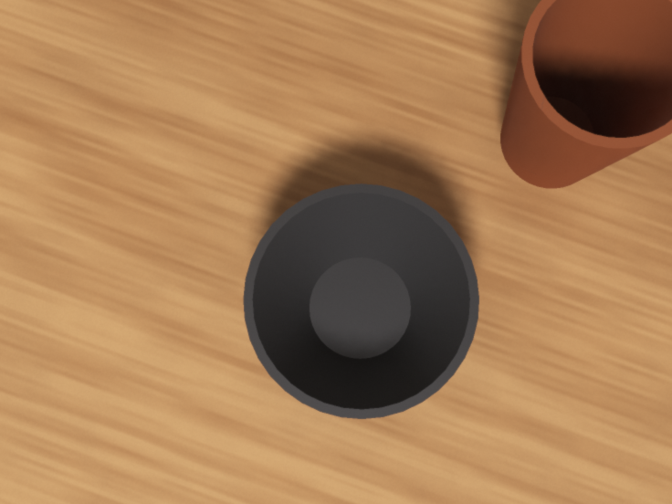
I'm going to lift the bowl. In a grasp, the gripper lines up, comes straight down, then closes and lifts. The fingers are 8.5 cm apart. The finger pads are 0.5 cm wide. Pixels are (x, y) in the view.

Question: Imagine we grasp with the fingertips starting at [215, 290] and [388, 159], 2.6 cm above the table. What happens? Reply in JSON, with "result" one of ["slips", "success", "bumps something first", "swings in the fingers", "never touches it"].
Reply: {"result": "slips"}
